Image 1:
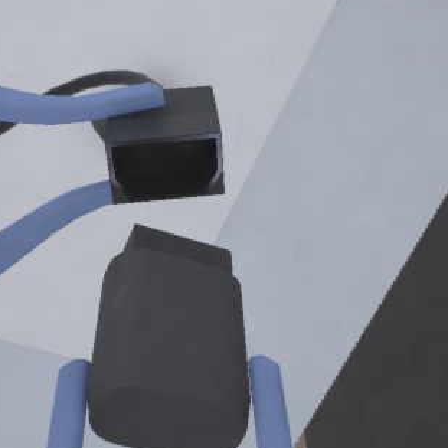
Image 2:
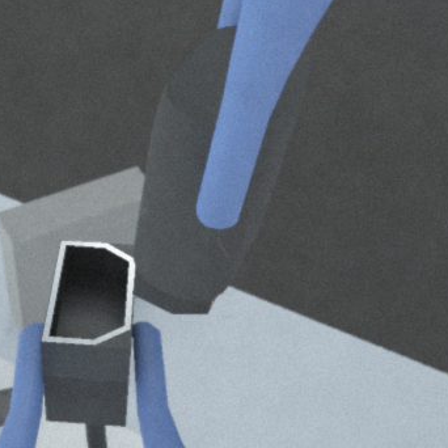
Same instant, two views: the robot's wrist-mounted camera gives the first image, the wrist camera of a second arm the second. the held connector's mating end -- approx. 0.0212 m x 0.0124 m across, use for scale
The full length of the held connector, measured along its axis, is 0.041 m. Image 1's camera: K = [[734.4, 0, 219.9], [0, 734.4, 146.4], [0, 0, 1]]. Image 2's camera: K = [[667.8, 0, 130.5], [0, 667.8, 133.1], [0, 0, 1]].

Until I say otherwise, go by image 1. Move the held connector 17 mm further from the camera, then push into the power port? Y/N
No. That move goes the wrong way. Tilt the held connector's rear end 3° to the right and 4° nearer to the camera, pivoting on its tip. Twist it 24° anticlockwise, as seen from its rear end. Shift the held connector 17 mm nearer to the camera. Then slide it straight in.
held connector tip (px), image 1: [173, 257]
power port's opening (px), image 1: [166, 169]
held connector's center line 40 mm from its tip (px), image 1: [169, 419]
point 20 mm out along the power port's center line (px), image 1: [169, 223]
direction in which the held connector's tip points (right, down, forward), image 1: [-0.04, -0.54, 0.84]
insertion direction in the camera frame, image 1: [-0.09, -0.47, 0.88]
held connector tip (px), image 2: [191, 268]
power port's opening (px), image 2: [92, 289]
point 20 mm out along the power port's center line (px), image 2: [92, 208]
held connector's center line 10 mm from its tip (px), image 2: [201, 229]
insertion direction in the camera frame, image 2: [-0.03, 0.81, 0.59]
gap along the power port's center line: 8 mm
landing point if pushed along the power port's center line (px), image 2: [187, 296]
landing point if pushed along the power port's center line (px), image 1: [172, 236]
